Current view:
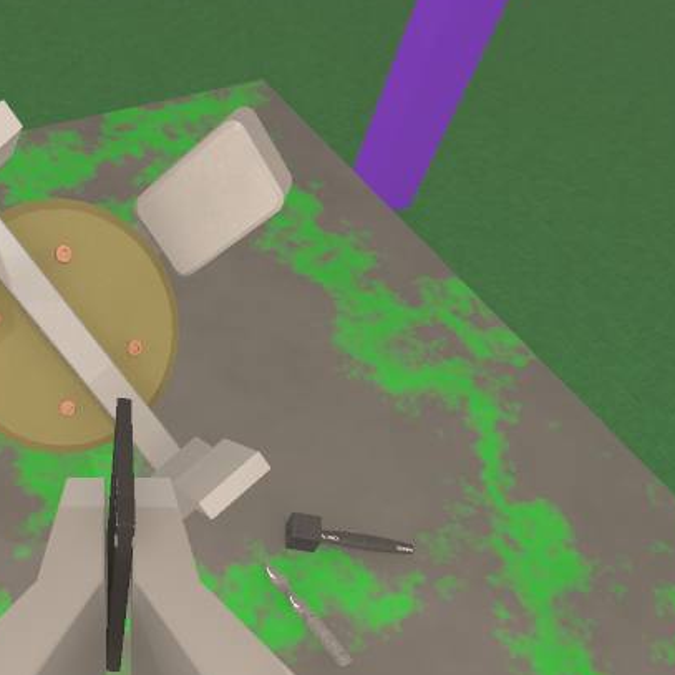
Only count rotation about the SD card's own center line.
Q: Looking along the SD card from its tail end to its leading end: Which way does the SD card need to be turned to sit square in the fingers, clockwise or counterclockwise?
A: counterclockwise

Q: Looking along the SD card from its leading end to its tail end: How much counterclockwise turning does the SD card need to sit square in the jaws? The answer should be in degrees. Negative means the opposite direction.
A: -4

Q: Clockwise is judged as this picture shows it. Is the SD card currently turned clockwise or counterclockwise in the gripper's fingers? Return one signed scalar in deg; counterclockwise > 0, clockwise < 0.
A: -4

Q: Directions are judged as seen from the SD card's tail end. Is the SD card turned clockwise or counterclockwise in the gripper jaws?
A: clockwise

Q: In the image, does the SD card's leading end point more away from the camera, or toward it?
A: away
